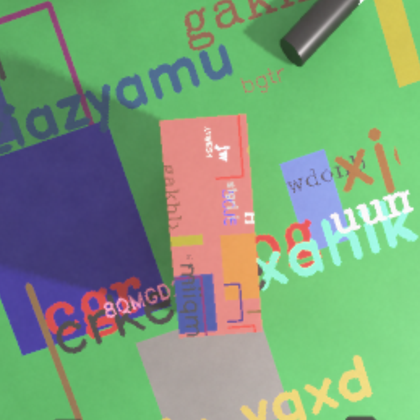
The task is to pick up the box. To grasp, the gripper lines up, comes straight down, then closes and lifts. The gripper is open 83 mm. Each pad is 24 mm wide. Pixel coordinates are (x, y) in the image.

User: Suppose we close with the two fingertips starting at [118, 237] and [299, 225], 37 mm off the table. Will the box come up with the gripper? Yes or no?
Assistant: Yes
